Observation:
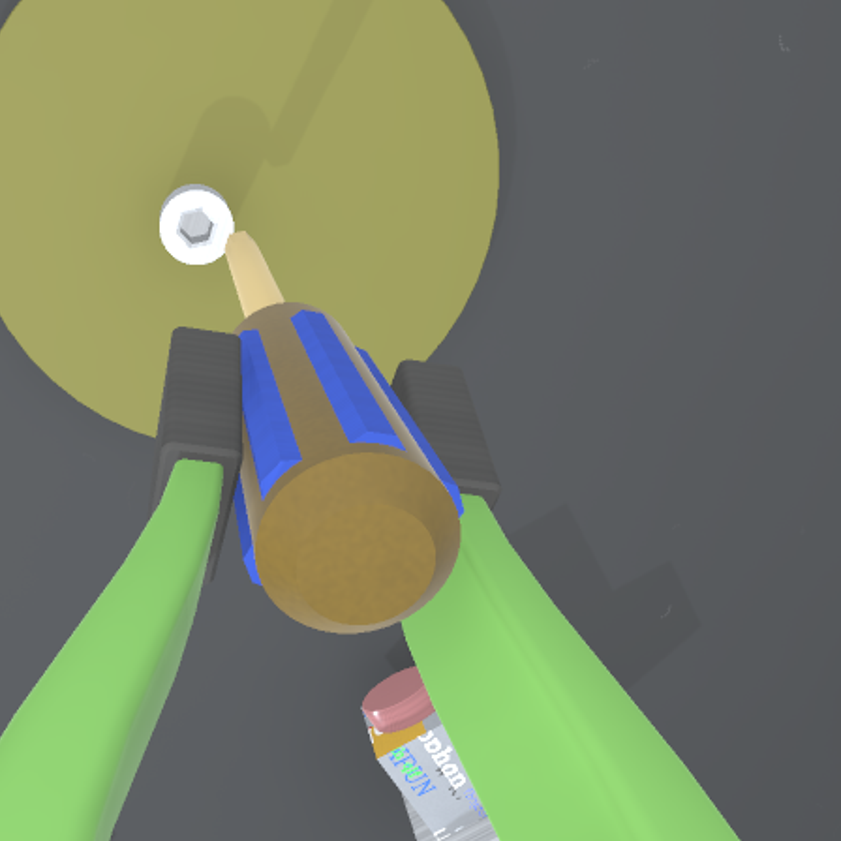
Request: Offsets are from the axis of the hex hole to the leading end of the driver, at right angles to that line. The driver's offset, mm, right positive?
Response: 8.9 mm
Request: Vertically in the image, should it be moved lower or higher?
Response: Higher
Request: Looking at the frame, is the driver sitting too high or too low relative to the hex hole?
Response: Too low
